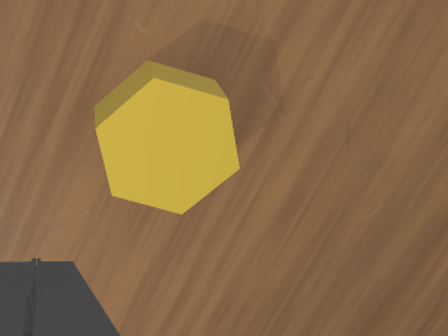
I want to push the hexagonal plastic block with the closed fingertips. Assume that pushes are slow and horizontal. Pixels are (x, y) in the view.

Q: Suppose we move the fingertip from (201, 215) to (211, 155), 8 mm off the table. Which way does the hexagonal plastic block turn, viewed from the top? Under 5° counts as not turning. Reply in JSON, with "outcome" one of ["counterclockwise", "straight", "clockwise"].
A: {"outcome": "counterclockwise"}
